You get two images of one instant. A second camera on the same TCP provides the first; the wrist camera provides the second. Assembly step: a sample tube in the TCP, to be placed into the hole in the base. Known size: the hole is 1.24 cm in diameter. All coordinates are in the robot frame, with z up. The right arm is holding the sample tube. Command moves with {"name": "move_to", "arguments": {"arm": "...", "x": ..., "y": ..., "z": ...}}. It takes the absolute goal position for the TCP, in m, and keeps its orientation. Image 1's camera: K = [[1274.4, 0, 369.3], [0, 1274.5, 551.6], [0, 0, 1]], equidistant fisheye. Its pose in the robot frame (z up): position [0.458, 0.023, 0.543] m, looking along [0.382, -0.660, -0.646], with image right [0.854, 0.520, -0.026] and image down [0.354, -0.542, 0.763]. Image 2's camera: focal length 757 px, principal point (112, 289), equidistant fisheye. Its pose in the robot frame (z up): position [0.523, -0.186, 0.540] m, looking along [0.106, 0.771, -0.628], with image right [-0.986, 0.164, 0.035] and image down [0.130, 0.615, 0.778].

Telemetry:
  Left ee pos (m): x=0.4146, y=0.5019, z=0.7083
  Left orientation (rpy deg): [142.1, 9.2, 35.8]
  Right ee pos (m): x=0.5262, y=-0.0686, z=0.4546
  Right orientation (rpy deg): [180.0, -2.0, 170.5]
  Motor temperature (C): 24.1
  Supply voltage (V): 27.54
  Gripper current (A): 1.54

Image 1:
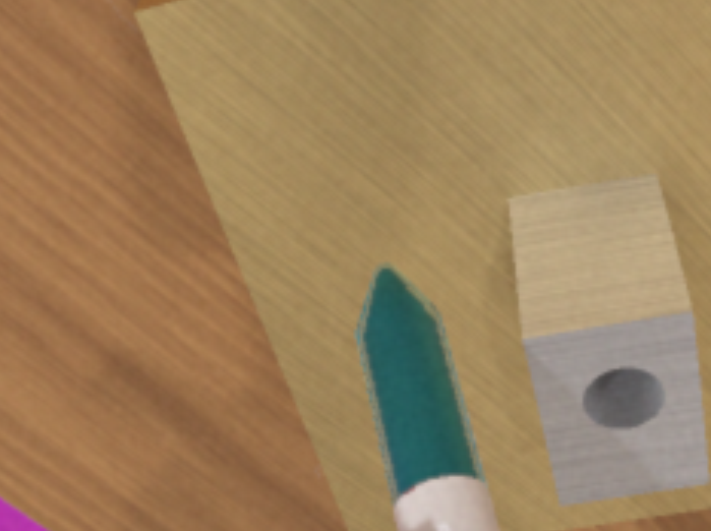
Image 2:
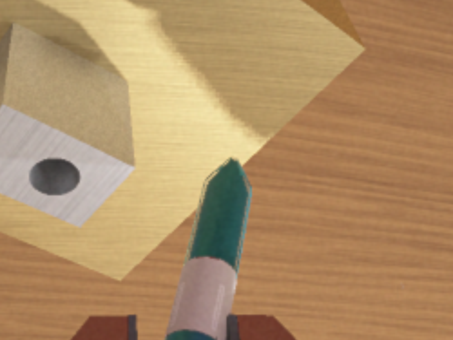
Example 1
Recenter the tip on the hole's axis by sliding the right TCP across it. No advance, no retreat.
{"name": "move_to", "arguments": {"arm": "right", "x": 0.5688, "y": -0.0703, "z": 0.4546}}
